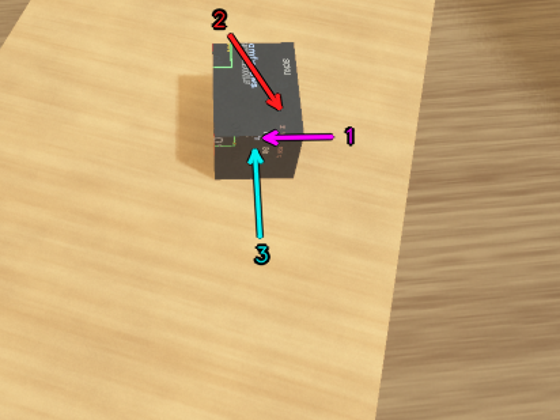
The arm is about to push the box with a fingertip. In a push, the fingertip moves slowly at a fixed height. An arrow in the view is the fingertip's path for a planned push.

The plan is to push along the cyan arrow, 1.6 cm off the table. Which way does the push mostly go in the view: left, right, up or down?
up

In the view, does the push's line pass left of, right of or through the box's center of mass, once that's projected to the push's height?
Through it

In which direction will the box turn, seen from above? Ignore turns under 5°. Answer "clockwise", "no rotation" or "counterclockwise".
no rotation
